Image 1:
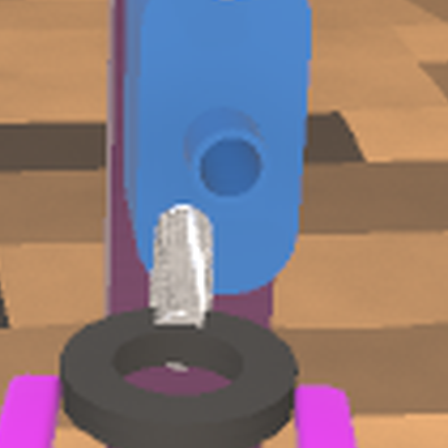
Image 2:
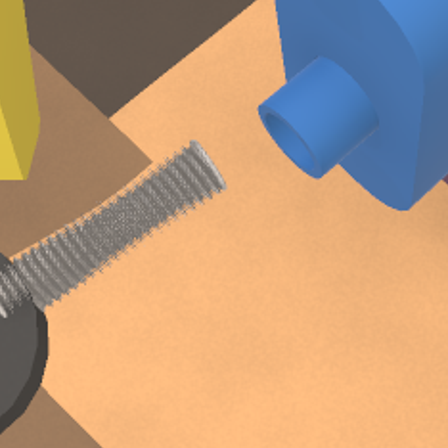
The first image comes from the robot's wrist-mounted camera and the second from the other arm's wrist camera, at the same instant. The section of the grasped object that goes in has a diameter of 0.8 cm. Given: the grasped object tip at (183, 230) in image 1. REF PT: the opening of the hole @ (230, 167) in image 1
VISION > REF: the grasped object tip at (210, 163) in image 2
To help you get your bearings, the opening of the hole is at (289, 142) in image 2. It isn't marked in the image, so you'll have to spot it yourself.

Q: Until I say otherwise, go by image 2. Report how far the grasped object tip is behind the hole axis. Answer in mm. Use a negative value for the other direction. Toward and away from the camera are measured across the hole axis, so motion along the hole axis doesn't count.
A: 8.7
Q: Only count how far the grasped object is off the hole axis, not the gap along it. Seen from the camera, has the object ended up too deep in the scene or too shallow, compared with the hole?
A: Too deep
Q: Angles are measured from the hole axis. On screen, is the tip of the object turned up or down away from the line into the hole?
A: down
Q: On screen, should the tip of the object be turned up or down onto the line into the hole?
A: up
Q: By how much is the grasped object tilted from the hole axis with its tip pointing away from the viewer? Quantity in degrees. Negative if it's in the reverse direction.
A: -5
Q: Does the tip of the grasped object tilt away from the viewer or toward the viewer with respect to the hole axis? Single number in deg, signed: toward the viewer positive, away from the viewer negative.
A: 5
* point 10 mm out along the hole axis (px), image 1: (240, 193)
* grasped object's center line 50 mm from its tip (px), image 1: (176, 418)
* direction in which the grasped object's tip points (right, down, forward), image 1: [0.07, -0.49, 0.87]
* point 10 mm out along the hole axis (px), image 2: (226, 194)
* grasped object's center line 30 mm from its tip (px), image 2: (14, 294)
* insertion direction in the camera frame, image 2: [0.74, -0.61, 0.29]
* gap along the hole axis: 7.5 mm
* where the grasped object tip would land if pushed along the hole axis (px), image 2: (254, 127)
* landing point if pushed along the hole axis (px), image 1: (178, 210)
